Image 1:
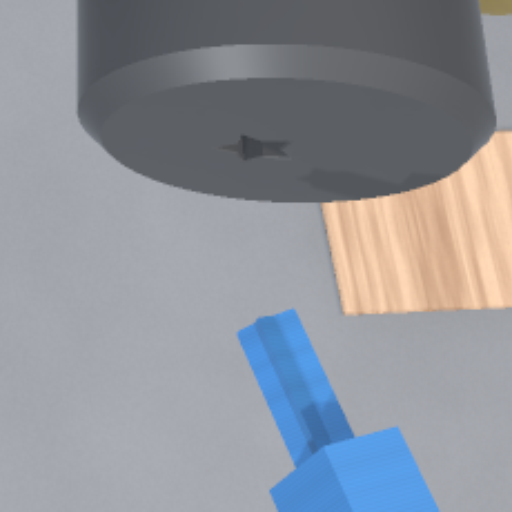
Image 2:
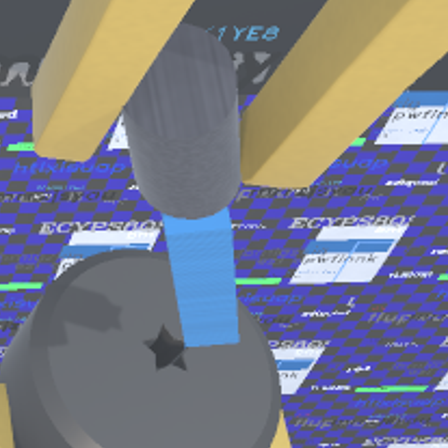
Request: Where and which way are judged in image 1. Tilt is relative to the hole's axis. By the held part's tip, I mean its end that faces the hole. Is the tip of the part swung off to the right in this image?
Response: No.
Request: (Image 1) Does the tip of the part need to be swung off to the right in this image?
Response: Yes.
